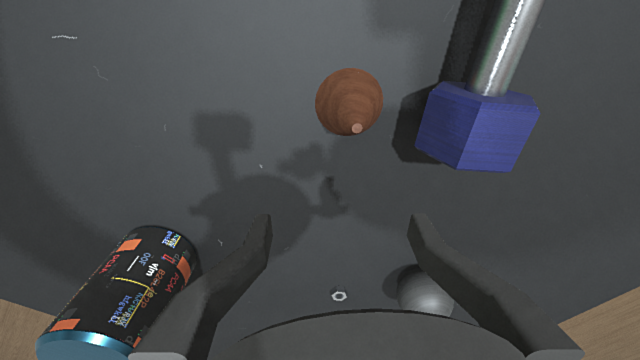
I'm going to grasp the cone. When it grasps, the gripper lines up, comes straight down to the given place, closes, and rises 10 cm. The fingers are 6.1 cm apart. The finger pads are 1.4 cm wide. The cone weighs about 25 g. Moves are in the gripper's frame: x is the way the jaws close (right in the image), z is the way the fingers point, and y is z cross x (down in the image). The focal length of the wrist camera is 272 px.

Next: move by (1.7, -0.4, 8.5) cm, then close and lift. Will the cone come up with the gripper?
No

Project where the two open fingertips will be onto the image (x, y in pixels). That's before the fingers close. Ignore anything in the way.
(312, 140) and (399, 140)

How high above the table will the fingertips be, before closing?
3.1 cm

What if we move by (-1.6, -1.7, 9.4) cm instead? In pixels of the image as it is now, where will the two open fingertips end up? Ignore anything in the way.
(266, 118) and (353, 118)

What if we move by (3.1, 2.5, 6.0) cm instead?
(332, 194) and (422, 193)

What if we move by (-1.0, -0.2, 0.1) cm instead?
(249, 221) and (386, 221)

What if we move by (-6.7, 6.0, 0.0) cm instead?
(161, 308) and (271, 307)
